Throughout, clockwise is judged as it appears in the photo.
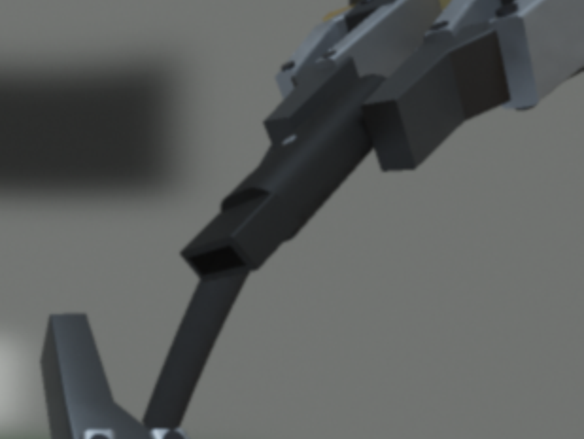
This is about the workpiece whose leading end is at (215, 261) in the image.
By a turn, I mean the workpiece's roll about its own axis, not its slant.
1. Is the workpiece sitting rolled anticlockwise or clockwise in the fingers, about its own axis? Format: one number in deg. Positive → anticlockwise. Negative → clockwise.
+19
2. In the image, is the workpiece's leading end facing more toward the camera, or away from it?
Toward
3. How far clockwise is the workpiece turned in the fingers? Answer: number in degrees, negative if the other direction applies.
-19
